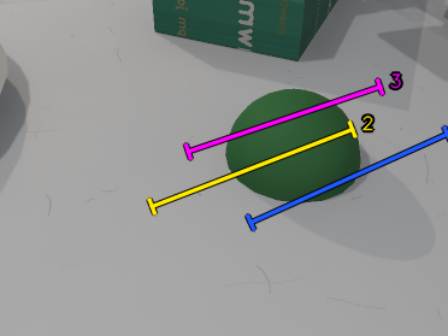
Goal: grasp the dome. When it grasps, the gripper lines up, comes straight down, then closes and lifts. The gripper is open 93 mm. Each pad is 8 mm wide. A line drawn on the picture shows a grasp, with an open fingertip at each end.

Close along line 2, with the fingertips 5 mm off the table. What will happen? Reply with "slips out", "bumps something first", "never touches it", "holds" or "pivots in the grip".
holds
